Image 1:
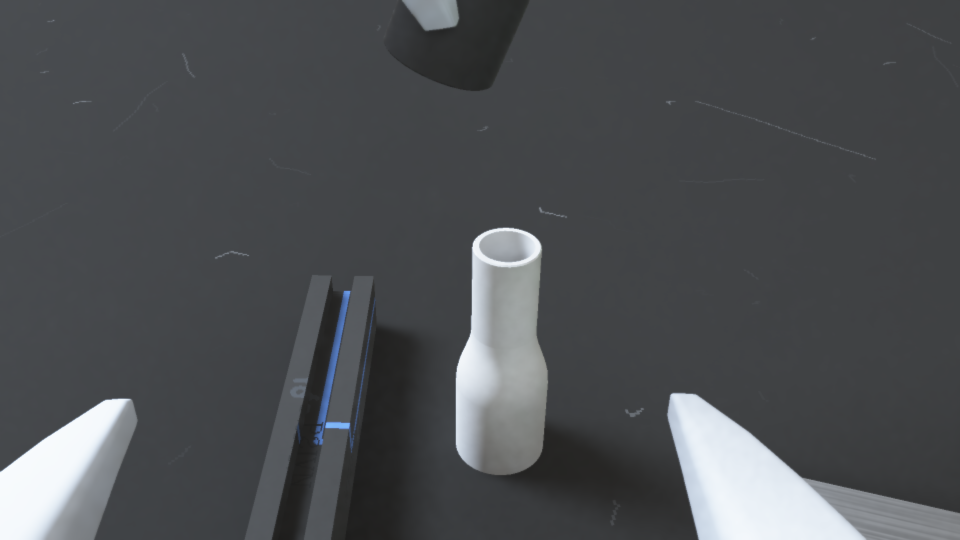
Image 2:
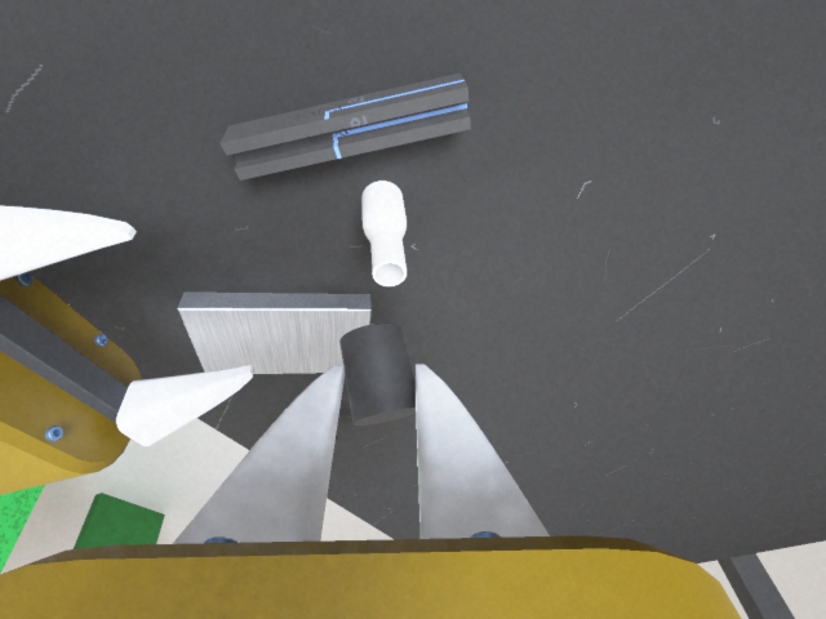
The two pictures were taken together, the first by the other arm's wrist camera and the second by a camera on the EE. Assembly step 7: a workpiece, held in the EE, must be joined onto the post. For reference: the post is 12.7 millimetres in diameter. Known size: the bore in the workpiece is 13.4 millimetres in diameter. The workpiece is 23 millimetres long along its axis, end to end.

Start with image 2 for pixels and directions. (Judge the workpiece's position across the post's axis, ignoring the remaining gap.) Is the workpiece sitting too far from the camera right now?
No
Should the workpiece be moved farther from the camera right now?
Yes
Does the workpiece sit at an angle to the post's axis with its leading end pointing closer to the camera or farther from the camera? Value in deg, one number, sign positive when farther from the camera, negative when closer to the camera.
-21
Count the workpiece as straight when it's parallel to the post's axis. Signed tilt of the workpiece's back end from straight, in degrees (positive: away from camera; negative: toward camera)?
+21°
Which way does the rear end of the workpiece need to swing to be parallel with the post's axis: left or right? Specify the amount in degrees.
7° left
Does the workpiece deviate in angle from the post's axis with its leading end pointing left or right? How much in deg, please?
7° left
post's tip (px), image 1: [507, 246]
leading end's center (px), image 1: [438, 61]
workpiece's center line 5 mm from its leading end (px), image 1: [450, 32]
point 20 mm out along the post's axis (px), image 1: [511, 149]
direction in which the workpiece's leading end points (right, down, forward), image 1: [-0.38, 0.78, 0.49]
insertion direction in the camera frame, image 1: [-0.02, 0.81, 0.58]
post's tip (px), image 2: [389, 274]
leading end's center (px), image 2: [371, 335]
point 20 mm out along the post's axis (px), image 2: [393, 313]
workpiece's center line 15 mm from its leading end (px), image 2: [381, 386]
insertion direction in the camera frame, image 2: [-0.11, -0.72, 0.68]
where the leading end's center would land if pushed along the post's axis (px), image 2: [367, 252]
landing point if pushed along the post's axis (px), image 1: [440, 261]
